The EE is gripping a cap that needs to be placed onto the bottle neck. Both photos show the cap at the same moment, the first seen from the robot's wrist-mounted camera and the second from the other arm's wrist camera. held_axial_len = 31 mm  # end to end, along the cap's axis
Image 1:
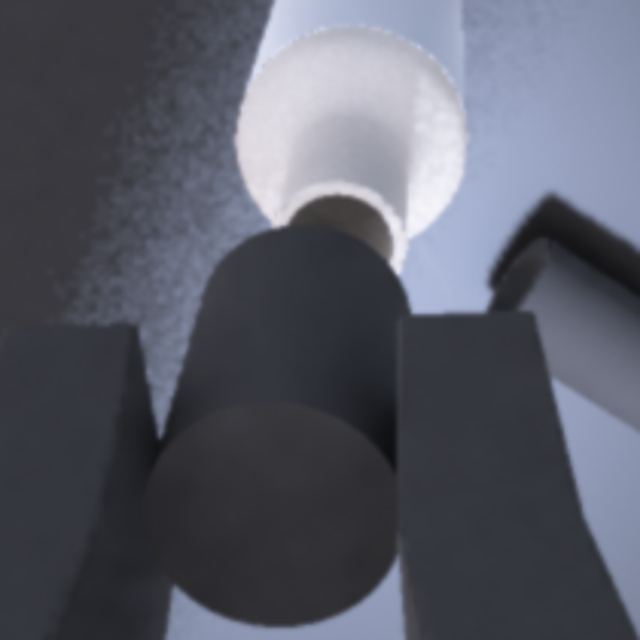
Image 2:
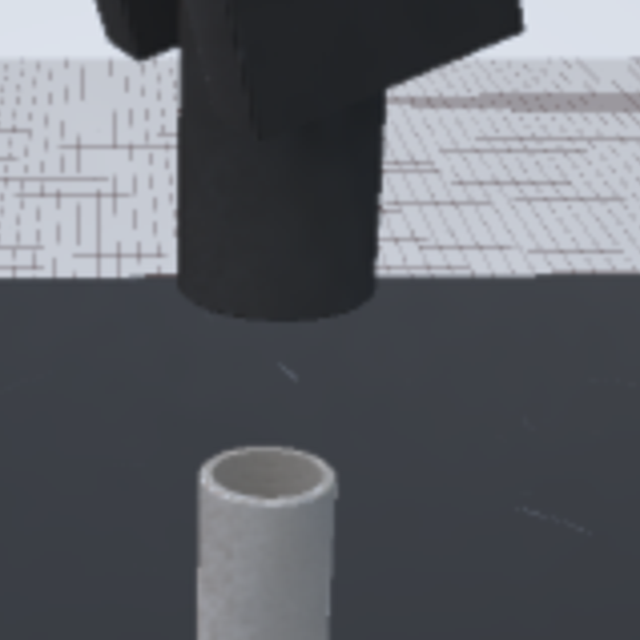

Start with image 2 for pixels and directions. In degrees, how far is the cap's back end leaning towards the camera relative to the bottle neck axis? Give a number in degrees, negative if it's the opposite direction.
0
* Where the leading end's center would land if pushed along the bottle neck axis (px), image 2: (270, 465)
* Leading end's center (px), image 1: (305, 320)
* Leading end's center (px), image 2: (276, 287)

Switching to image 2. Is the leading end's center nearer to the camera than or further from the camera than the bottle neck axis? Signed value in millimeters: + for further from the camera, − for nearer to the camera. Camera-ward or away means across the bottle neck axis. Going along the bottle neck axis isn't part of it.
2

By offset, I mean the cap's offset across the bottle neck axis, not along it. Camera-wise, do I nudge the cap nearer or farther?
nearer
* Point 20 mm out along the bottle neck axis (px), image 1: (325, 341)
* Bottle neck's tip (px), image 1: (338, 245)
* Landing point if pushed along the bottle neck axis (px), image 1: (319, 236)

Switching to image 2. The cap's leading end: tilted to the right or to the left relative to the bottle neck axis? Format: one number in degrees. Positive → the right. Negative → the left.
0
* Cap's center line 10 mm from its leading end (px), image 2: (279, 179)
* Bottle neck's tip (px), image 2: (267, 473)
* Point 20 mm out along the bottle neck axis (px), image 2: (274, 271)
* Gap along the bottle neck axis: 18 mm

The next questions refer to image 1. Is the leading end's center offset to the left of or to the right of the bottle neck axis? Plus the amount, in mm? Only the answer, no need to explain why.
Left, 2 mm

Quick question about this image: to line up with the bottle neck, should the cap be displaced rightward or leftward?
It should be displaced rightward.
